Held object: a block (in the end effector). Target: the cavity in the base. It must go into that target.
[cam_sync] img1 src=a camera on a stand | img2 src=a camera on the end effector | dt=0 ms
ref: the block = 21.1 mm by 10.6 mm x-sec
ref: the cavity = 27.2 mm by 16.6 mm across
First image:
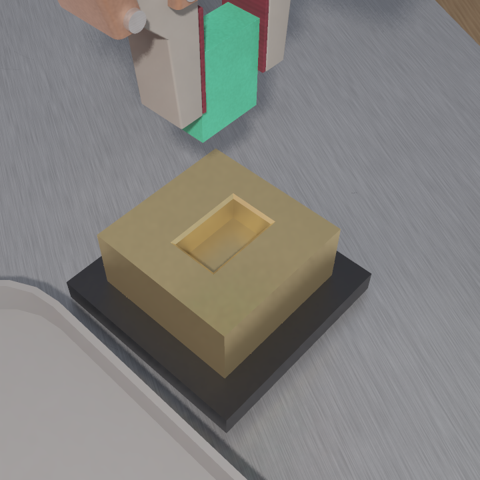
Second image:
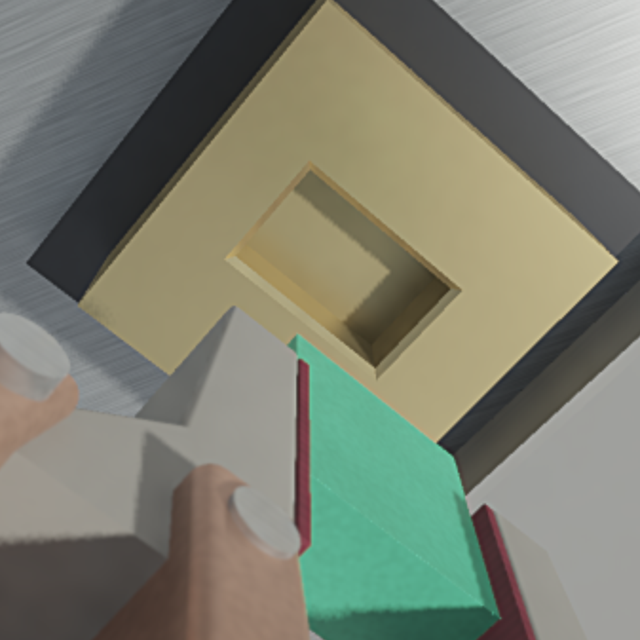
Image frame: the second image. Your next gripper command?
It's lined up and straight, so push it straight in.
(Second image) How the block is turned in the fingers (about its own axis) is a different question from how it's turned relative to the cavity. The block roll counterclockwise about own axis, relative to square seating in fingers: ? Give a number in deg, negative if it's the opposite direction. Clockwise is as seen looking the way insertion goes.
0
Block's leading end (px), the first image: [215, 114]
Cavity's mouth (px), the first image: [223, 231]
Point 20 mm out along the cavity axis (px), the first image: [223, 188]
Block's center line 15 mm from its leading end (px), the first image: [215, 68]
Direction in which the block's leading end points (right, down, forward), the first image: [-0.01, 0.64, 0.77]
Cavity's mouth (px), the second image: [344, 274]
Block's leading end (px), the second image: [342, 432]
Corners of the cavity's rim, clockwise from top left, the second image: [310, 171], [452, 291], [375, 371], [234, 258]
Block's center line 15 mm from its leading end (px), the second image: [348, 507]
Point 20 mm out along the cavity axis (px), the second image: [349, 322]
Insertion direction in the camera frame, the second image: [0.02, -0.36, 0.93]
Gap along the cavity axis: 47.1 mm
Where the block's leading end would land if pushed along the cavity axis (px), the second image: [331, 287]
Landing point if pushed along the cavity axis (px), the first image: [218, 227]
